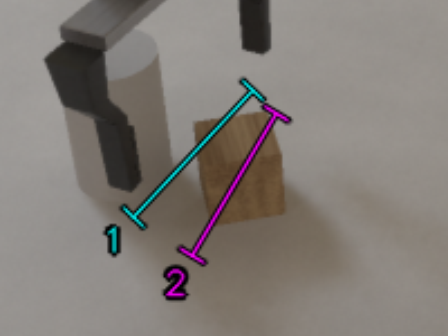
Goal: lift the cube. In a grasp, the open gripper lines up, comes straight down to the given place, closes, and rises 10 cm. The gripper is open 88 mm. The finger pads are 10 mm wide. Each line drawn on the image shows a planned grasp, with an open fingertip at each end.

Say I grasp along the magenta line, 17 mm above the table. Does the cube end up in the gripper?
Yes
